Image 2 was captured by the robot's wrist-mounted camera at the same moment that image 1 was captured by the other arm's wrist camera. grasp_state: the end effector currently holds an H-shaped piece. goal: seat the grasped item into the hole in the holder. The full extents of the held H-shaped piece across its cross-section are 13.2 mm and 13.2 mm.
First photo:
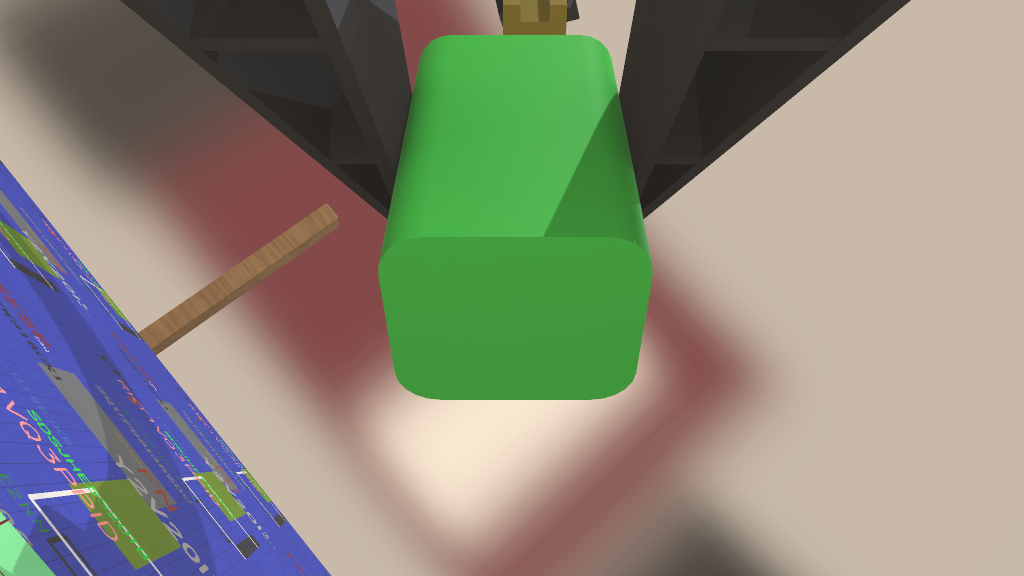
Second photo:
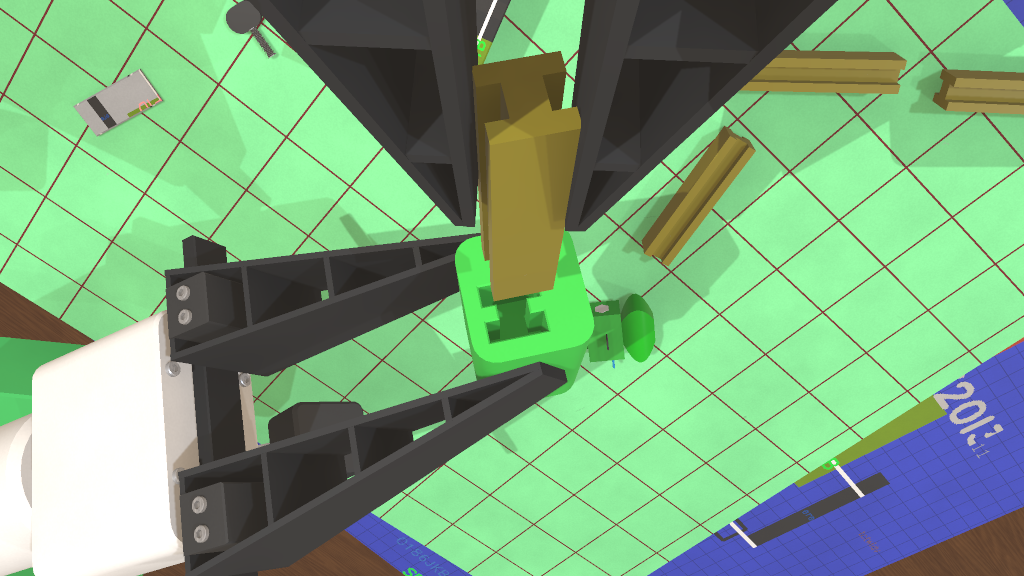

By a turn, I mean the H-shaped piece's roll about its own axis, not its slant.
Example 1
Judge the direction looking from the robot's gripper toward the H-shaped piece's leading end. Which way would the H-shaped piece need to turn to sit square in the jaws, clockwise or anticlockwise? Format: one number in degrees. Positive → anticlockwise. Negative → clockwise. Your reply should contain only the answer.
-15

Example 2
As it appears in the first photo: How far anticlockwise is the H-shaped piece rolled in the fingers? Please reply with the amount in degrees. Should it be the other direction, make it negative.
-15

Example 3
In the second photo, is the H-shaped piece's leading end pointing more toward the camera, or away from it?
away

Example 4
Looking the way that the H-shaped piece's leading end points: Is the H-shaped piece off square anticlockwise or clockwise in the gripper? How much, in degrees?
anticlockwise, 15°

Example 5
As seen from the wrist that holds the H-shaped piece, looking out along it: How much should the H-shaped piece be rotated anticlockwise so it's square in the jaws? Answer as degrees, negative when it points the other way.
-15
